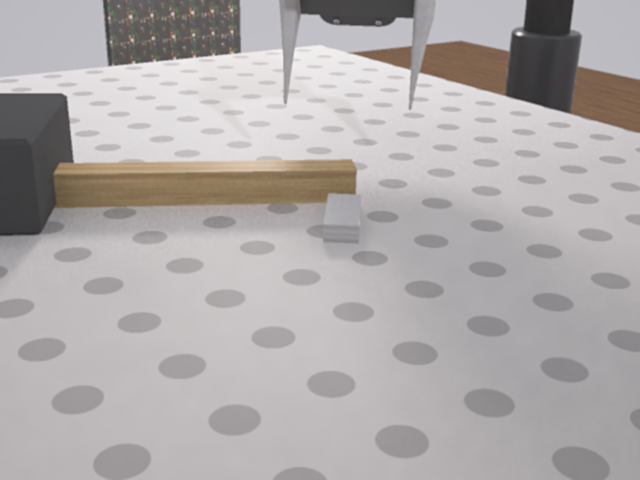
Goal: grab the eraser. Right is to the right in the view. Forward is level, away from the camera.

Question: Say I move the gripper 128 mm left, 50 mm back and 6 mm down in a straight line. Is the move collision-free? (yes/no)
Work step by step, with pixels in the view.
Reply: Path of the gripper's tip: (347, 105) to (158, 127)
Height above the table: 40 mm to 34 mm
Nothing is in the way.
Answer: yes
